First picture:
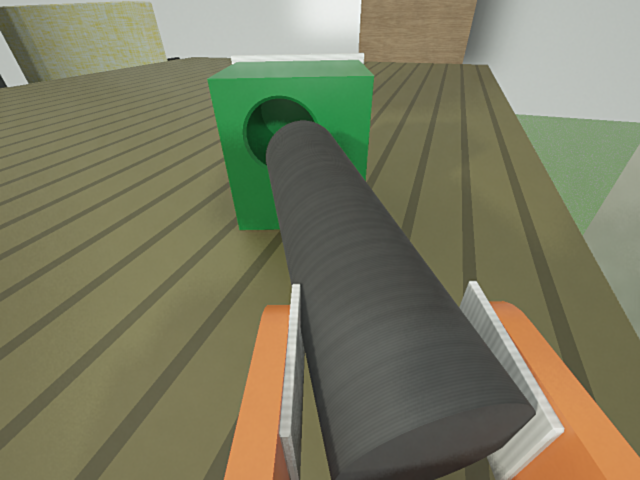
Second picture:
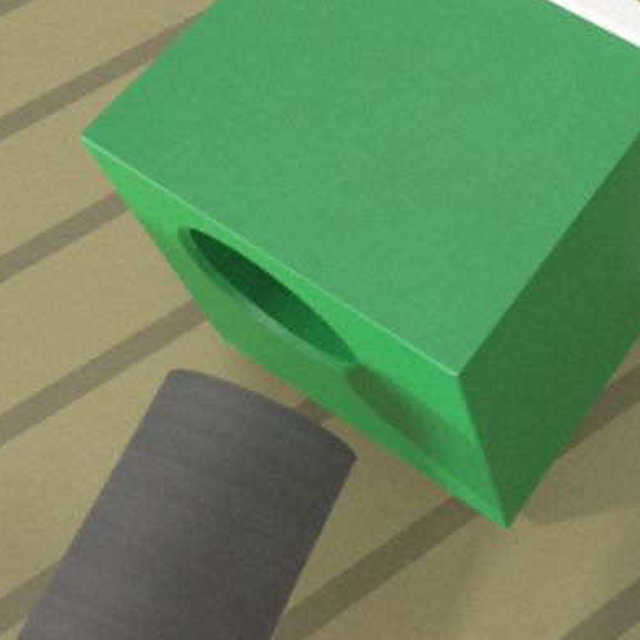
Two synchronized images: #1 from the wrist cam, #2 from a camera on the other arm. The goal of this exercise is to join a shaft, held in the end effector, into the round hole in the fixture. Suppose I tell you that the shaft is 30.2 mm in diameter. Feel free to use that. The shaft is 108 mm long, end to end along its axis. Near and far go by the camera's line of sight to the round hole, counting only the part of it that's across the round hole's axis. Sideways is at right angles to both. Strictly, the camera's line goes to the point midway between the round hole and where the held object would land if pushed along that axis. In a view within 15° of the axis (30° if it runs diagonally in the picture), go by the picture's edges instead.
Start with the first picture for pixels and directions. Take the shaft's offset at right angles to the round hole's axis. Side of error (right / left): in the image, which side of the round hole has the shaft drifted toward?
Right
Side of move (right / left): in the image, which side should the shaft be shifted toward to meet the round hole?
Left
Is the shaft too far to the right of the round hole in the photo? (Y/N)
Y
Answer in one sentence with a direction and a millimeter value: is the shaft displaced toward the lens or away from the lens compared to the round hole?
It is displaced 1.5 mm away from the lens.
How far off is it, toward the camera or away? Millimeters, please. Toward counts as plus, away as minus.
-1.5 mm
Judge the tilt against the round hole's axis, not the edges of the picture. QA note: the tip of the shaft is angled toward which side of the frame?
Left
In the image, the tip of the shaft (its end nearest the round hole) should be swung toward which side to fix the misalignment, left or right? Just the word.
right
